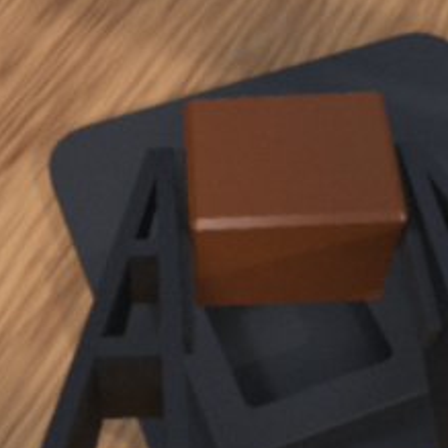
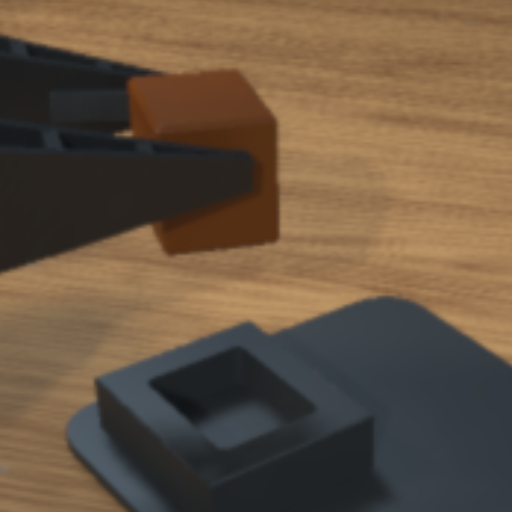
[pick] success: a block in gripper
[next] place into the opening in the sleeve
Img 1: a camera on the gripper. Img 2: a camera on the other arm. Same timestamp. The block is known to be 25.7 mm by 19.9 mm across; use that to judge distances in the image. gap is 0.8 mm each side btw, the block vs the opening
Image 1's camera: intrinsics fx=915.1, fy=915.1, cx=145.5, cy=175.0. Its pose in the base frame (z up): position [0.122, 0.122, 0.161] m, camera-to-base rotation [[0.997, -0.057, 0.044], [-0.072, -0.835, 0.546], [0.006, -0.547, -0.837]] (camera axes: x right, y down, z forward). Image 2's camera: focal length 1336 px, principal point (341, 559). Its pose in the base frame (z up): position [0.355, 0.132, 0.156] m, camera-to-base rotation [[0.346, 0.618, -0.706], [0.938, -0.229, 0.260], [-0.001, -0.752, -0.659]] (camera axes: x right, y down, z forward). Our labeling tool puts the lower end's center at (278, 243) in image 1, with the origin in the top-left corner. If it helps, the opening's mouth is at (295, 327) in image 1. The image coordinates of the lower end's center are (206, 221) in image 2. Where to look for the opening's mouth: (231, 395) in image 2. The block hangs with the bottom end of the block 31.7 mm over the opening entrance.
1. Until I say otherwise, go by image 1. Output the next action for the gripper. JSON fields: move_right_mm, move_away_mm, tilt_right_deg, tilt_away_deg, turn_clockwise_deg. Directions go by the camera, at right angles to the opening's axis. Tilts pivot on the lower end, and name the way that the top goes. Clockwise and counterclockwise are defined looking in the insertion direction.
{"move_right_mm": 6.3, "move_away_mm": 3.4, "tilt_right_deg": 4, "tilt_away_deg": -1, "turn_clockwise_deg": -19}

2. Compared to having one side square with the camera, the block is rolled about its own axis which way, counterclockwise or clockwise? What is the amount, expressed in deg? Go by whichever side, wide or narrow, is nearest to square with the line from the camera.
12° counterclockwise
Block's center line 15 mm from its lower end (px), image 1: (286, 183)
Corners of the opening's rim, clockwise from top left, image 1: (199, 298), (338, 251), (396, 357), (248, 411)
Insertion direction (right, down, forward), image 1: [-0.01, 0.55, 0.84]
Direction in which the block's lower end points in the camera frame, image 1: [0.05, 0.57, 0.82]
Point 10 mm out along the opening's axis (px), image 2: (228, 349)
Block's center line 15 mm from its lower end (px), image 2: (202, 136)
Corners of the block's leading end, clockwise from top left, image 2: (142, 200), (240, 190), (274, 243), (168, 256)
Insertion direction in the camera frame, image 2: [0.00, 0.75, 0.66]
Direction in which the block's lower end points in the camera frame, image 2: [-0.01, 0.79, 0.61]
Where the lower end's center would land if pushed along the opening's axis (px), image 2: (217, 375)
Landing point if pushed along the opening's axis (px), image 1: (255, 332)

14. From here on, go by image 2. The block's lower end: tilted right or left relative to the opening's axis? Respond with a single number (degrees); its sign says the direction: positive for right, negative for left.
-1
